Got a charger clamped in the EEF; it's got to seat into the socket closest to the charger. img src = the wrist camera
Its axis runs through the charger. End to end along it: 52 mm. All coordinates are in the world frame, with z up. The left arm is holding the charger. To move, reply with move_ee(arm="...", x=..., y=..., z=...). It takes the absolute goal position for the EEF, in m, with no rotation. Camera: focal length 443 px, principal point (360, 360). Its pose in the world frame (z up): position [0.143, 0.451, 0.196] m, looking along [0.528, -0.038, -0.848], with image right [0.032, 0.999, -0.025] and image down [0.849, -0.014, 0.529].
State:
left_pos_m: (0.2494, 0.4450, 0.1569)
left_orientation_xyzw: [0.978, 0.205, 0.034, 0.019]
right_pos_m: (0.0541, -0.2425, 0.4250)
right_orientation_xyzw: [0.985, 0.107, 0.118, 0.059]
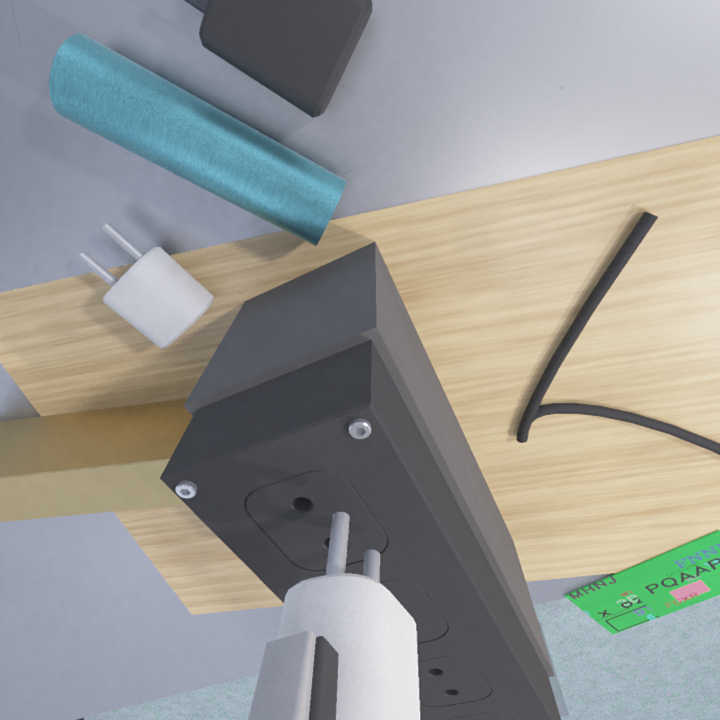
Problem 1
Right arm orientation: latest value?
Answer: [0.985, 0.107, 0.118, 0.059]
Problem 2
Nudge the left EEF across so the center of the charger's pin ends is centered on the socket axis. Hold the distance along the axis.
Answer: move_ee(arm="left", x=0.2545, y=0.4334, z=0.1569)
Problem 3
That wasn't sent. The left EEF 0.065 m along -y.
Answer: move_ee(arm="left", x=0.2494, y=0.3800, z=0.1569)
